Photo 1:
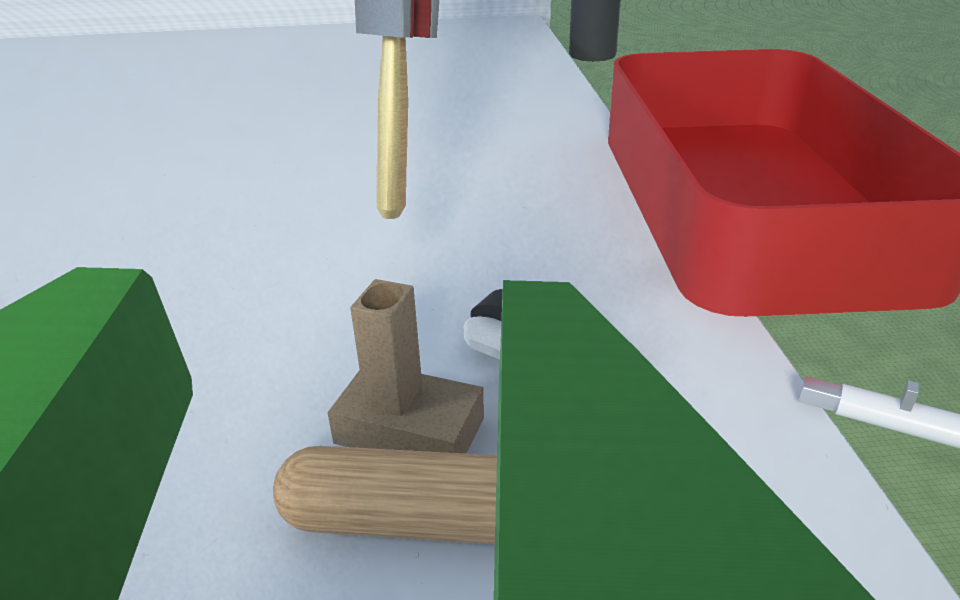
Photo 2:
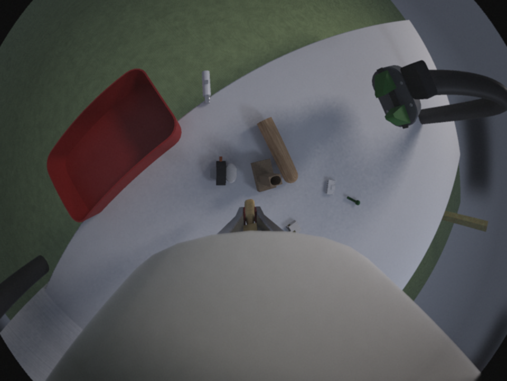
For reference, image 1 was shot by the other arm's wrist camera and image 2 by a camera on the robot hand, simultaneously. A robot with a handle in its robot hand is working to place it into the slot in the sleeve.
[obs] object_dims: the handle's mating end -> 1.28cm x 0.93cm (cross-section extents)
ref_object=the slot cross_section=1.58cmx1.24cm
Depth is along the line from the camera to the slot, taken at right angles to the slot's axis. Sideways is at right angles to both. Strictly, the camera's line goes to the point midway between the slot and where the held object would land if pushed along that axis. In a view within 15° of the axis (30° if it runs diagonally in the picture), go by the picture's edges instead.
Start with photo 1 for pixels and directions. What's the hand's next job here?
Tilt the handle's tail end 7° left and 12° toward the camera, pivoting on its leading end. Shift the handle 6.0 mm left and 46.1 mm toward the camera. Then push it straight in.
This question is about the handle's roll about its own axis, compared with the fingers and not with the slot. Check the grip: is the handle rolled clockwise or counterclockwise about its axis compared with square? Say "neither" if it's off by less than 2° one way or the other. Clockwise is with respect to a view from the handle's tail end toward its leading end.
Counterclockwise
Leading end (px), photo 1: (390, 216)
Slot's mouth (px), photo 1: (382, 296)
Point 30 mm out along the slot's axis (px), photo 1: (372, 213)
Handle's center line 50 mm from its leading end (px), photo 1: (393, 78)
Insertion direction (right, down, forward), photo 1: [0.02, 0.83, 0.56]
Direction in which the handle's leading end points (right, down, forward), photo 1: [-0.07, 0.93, 0.36]
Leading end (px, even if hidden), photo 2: (249, 201)
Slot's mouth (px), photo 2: (275, 180)
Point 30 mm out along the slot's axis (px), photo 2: (284, 182)
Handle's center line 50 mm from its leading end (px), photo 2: (249, 213)
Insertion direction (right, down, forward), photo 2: [-0.26, -0.12, 0.96]
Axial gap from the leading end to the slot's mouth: 4.8 mm
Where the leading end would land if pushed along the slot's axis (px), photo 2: (248, 201)
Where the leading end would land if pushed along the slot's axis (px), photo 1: (392, 227)
